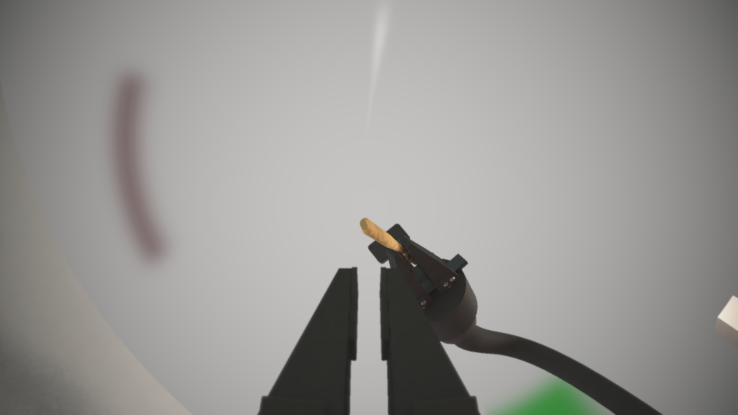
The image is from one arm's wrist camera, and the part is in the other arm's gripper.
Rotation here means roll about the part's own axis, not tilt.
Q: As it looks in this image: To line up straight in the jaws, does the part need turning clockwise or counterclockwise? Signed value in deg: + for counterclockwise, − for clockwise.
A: +16
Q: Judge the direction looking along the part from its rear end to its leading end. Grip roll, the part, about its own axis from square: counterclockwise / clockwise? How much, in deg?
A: 16 degrees counterclockwise
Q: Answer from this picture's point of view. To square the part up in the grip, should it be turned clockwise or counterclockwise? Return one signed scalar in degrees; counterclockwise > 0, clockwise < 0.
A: +16
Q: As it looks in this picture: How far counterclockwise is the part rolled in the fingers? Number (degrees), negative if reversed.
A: -16
